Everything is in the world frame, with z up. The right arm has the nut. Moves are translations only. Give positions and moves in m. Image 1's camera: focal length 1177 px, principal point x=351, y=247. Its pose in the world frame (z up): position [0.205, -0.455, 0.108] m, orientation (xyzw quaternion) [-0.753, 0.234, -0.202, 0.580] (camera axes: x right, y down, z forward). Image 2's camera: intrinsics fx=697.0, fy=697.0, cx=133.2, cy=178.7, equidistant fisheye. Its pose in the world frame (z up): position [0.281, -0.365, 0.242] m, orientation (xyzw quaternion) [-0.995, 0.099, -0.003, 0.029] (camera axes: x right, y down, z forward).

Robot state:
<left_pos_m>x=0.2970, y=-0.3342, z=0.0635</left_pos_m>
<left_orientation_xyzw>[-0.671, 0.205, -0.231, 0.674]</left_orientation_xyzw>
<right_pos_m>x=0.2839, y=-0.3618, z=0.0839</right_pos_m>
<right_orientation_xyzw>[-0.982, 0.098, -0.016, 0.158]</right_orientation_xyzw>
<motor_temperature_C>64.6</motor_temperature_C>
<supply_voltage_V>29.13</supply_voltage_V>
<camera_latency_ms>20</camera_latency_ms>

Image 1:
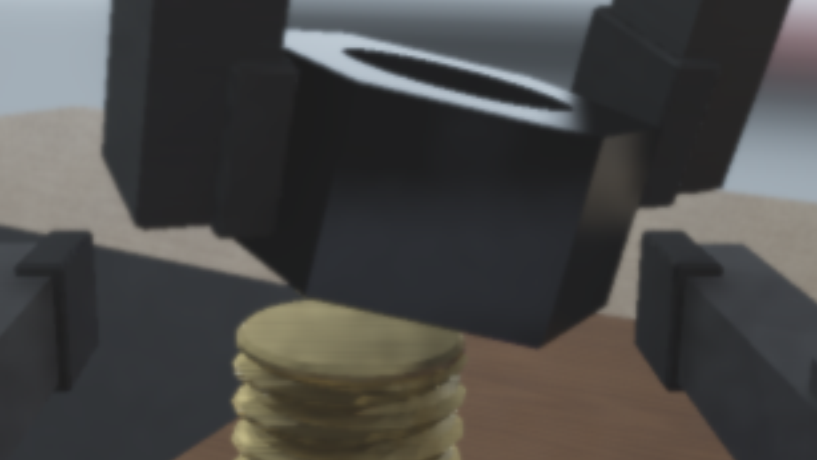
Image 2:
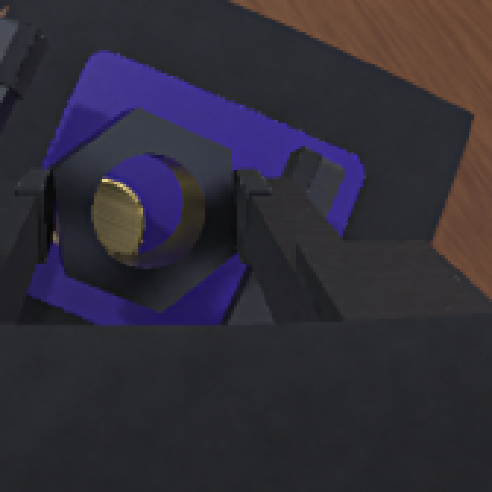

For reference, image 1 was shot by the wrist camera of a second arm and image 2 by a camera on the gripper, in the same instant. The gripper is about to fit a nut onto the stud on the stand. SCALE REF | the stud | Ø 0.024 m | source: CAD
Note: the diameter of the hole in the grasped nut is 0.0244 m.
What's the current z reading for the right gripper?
0.0839
